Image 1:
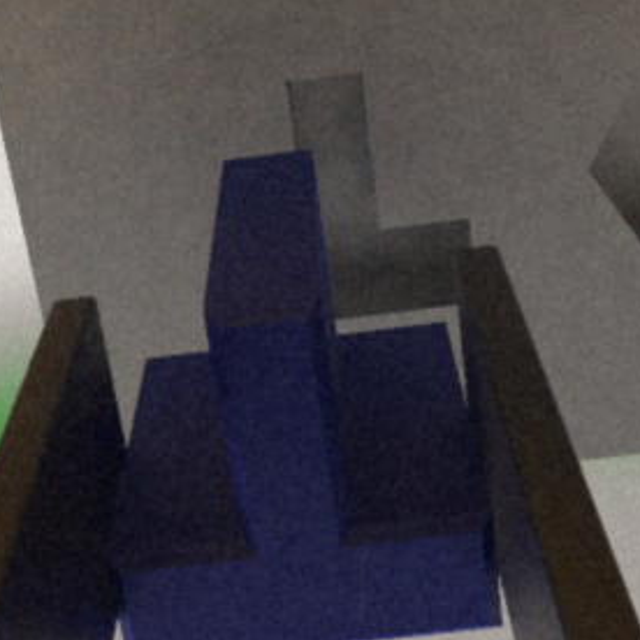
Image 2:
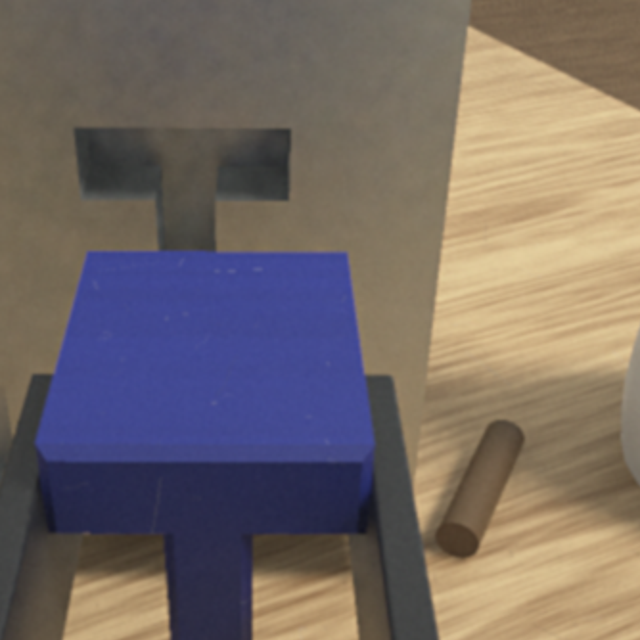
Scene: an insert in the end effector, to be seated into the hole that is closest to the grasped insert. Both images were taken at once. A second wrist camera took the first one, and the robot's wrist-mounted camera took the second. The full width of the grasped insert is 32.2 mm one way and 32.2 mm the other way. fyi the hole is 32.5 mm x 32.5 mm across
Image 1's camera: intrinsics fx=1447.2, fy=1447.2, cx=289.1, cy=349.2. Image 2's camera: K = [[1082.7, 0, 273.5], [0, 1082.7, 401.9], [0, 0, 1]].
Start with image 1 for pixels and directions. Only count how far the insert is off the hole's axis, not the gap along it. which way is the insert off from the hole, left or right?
left
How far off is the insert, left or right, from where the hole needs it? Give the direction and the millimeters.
6 mm left
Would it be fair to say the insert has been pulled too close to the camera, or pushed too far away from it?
pulled
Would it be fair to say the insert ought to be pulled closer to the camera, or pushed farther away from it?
pushed
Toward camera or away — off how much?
1 mm toward the camera.
